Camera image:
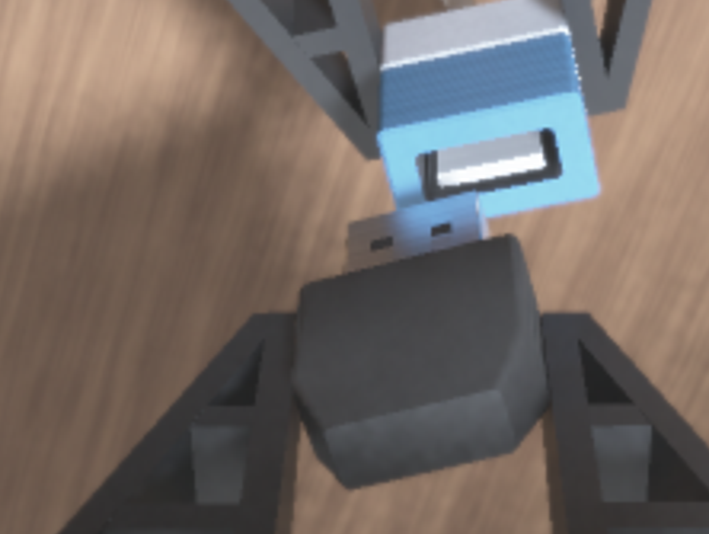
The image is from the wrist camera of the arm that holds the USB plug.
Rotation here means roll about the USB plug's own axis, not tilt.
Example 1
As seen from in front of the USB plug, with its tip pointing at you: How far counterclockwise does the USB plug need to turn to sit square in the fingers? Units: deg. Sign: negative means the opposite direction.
15

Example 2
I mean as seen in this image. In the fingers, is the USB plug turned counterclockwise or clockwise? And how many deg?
counterclockwise, 15 deg
